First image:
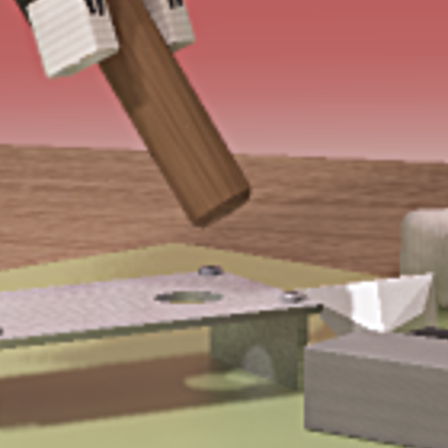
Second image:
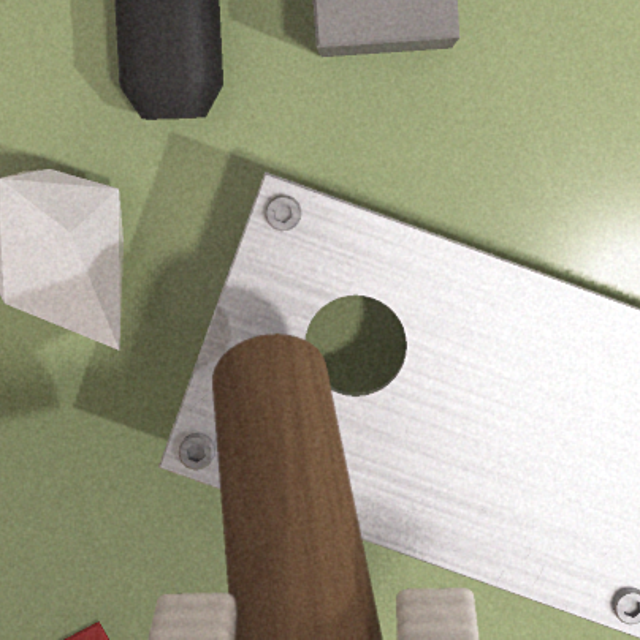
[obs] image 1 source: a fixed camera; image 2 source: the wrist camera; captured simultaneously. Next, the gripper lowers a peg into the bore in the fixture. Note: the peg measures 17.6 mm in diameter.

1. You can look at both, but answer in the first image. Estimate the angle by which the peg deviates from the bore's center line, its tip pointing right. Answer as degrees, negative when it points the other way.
+30

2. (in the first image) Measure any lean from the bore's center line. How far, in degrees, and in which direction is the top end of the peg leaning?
30° to the left

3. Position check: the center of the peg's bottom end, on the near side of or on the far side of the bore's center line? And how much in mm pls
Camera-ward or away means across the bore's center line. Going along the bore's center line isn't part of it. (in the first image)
far side, 9.5 mm

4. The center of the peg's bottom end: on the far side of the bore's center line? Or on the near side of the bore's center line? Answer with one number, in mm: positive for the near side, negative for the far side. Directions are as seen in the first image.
-9.5

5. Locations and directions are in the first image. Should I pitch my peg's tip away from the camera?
Yes.

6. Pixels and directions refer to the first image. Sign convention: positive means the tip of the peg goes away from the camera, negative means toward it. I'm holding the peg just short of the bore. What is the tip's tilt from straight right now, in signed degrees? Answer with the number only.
-15
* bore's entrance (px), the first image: [189, 297]
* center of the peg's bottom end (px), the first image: [225, 213]
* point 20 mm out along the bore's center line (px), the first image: [189, 217]
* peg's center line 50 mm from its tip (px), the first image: [124, 41]
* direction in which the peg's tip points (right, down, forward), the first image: [0.51, 0.86, 0.04]
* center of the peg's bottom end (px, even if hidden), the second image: [268, 367]
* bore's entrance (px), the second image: [355, 345]
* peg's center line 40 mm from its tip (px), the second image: [300, 590]
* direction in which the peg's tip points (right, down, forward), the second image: [-0.18, -0.57, 0.80]
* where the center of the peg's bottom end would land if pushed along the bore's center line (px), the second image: [279, 344]
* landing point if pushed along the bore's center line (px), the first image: [225, 290]
